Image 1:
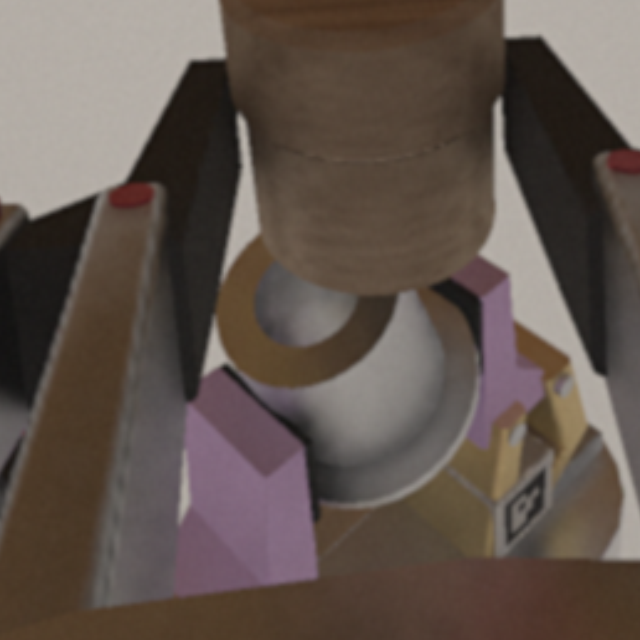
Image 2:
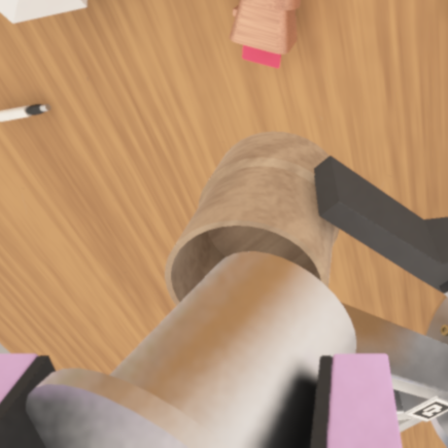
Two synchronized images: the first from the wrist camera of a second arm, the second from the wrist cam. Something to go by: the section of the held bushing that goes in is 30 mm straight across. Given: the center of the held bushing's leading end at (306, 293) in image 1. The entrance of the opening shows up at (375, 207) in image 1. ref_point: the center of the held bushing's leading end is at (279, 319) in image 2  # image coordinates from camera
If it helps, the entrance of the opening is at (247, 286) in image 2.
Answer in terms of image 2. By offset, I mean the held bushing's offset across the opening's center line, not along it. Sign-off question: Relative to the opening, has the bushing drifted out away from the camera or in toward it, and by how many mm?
In toward the camera, 9 mm
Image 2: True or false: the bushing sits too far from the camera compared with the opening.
False
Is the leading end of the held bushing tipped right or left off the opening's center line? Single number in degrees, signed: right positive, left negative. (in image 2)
+19
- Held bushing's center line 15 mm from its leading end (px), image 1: (336, 340)
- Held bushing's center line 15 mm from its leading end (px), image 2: (227, 396)
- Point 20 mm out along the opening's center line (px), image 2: (218, 372)
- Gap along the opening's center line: 1.4 cm
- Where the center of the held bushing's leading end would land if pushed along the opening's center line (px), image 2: (291, 264)
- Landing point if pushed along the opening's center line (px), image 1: (298, 222)
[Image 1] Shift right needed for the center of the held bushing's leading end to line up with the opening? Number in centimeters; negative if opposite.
+1.2
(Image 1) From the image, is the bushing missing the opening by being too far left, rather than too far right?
Yes
